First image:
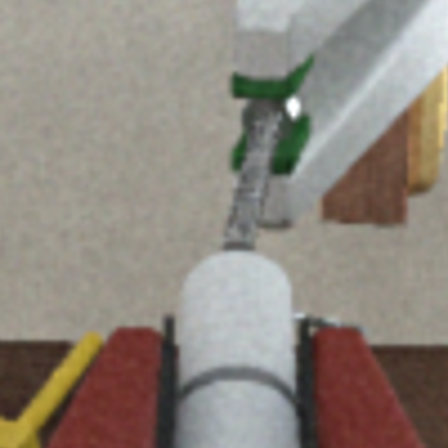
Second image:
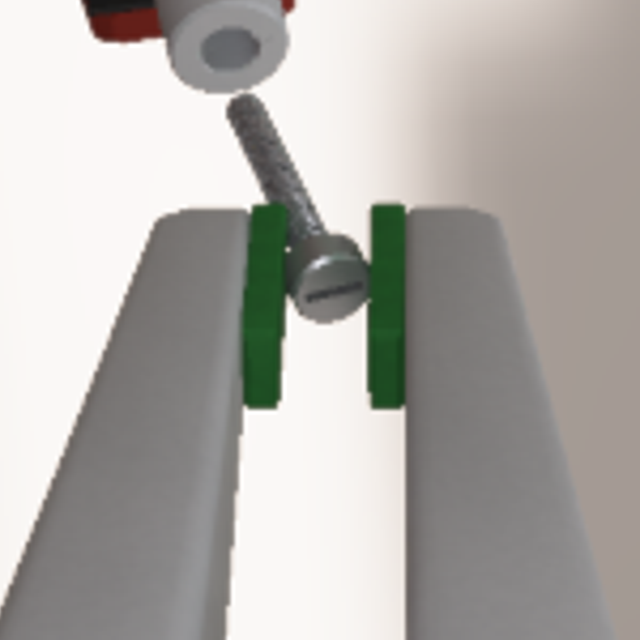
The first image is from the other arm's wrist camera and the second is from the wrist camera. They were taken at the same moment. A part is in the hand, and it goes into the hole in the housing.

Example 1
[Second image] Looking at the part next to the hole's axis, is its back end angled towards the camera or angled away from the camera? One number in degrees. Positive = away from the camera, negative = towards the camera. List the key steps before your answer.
If it were straight, the part would be seen about 43° from end-on
It's seen about 35° from end-on
Its back end leans 43 - 35 = 8° towards the camera, so its tip points away from the camera
Answer: -8
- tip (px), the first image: (237, 249)
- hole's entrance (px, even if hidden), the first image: (236, 292)
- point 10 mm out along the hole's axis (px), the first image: (237, 228)
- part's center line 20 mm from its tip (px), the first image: (267, 123)
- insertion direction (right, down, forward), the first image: [-0.01, 0.47, -0.88]
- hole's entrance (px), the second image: (229, 51)
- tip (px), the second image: (243, 108)
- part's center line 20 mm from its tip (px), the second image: (320, 263)
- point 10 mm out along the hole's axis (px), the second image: (251, 139)
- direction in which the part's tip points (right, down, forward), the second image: [-0.31, -0.55, 0.77]
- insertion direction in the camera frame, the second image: [-0.21, -0.69, 0.69]
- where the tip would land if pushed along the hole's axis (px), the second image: (229, 51)
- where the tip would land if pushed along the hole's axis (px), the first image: (236, 292)
